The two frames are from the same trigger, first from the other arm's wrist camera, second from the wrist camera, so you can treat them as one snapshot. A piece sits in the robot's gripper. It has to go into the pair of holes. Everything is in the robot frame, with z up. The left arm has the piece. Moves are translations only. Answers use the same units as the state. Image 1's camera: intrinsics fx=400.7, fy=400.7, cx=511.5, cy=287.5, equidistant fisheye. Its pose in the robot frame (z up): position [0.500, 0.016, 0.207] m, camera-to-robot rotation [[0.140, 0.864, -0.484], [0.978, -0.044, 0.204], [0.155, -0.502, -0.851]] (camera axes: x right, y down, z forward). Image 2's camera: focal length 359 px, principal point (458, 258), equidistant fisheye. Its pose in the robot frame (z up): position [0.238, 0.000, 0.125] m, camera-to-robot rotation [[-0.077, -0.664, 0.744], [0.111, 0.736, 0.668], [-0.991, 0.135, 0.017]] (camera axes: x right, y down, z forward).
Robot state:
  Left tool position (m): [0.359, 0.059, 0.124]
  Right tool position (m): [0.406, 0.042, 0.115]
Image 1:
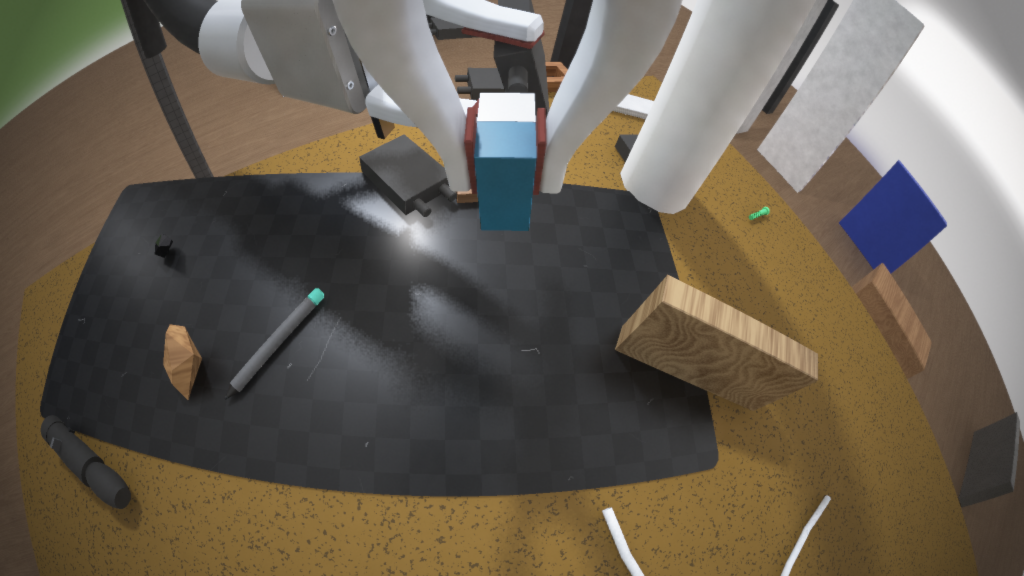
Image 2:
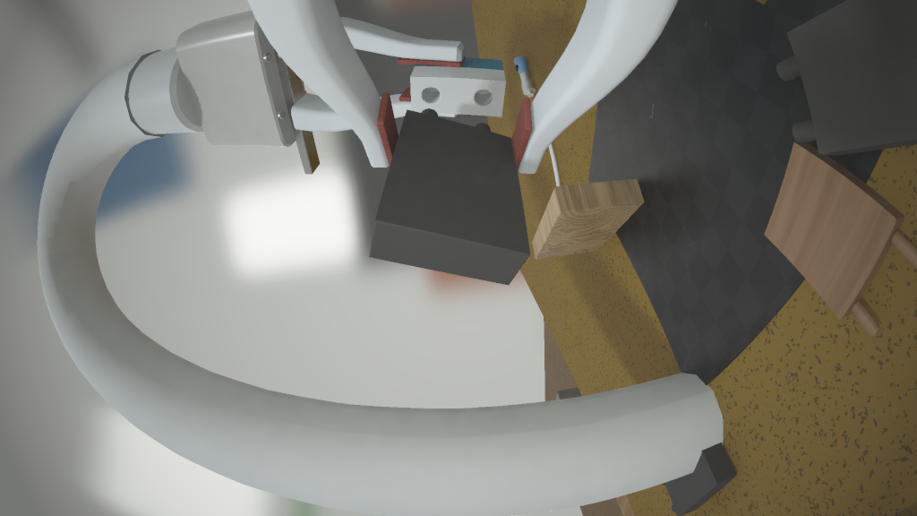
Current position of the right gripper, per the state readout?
[0.406, 0.042, 0.115]
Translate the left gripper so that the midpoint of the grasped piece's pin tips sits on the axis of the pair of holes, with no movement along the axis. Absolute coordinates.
[0.358, 0.053, 0.123]
